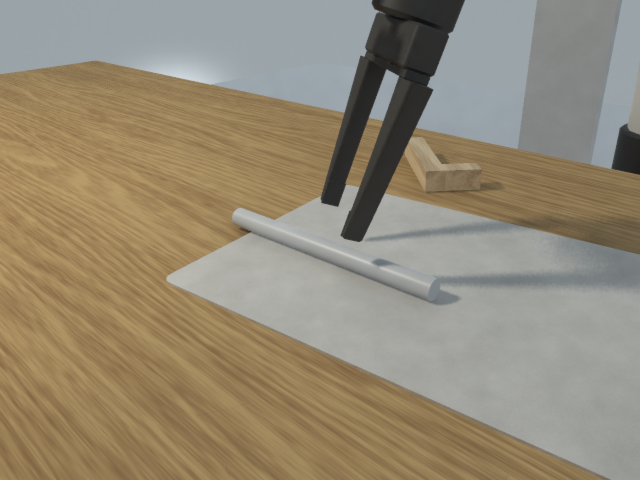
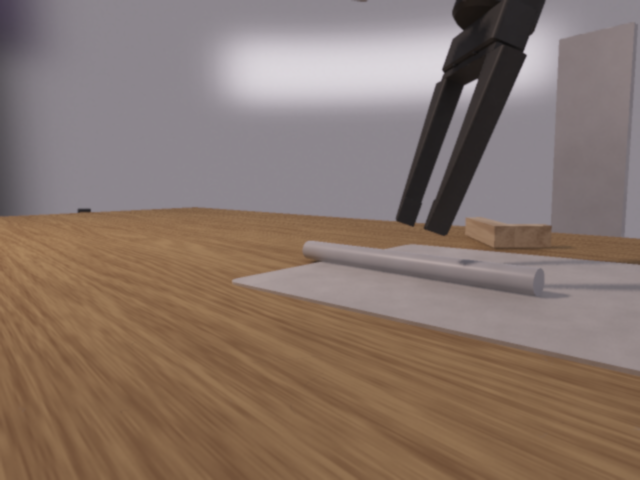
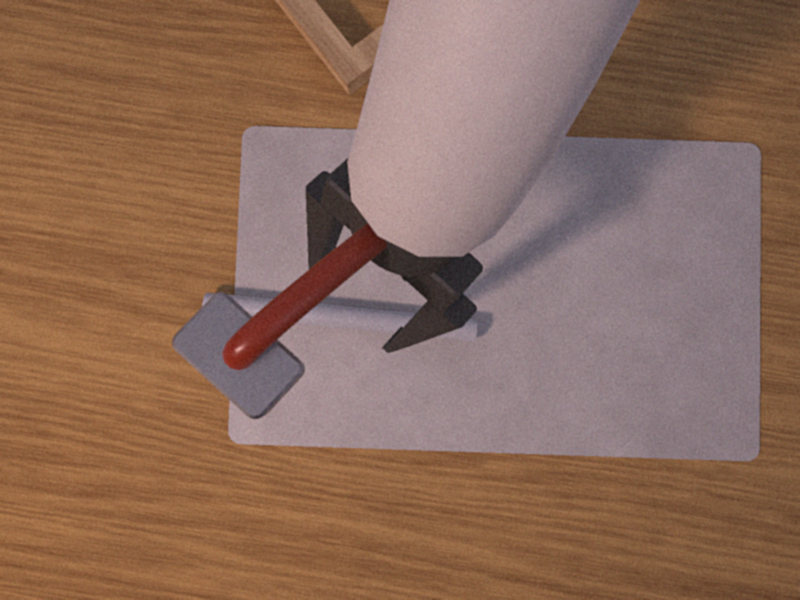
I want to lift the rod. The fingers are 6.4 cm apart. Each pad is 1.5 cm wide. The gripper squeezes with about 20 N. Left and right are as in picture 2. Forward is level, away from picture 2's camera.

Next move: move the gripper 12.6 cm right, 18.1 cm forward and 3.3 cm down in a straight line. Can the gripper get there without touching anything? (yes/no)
no
